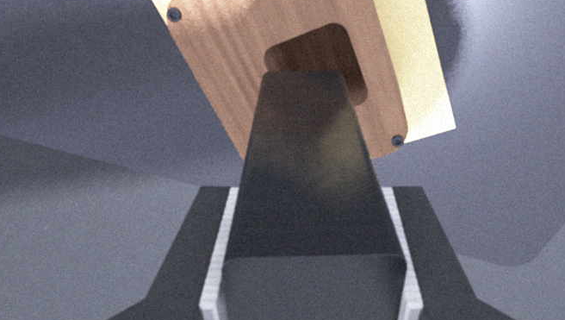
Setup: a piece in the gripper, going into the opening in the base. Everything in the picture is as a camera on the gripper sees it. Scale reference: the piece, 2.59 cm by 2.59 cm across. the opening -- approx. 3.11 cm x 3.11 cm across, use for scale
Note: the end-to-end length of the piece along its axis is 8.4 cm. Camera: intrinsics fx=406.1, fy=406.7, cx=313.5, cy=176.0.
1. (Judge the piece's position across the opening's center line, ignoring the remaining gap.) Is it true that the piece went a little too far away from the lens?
Yes
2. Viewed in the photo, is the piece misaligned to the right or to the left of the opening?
Left
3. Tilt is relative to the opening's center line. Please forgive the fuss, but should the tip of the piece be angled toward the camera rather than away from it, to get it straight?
Yes
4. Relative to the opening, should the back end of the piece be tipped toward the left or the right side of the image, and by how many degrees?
Toward the left side, 6 degrees
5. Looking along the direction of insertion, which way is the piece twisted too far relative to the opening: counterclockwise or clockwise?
clockwise
